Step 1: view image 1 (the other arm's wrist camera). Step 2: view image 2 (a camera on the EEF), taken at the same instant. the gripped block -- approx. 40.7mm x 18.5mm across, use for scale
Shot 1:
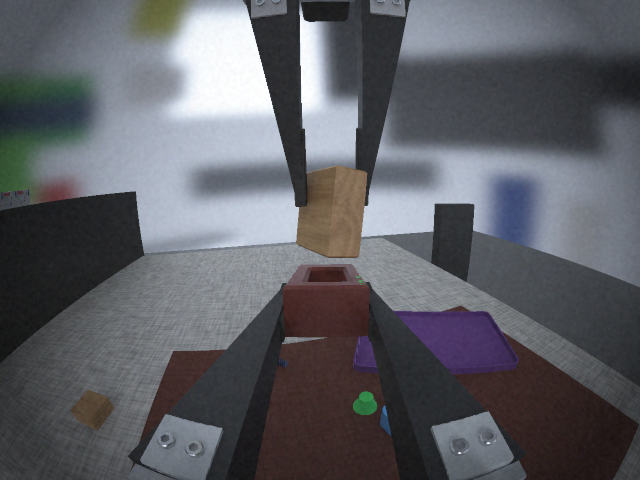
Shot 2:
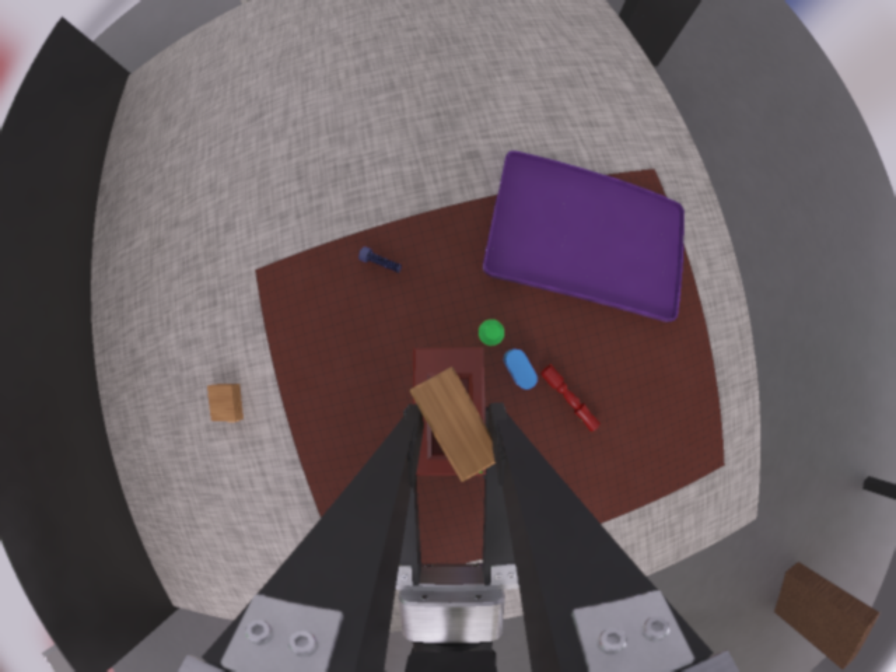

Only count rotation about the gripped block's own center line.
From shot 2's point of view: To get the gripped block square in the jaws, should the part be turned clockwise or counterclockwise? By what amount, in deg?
clockwise, 28°

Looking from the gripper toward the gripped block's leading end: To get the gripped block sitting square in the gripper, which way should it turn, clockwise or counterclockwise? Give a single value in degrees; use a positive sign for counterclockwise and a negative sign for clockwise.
-28

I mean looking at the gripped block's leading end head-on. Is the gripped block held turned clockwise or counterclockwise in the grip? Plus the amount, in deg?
clockwise, 28°
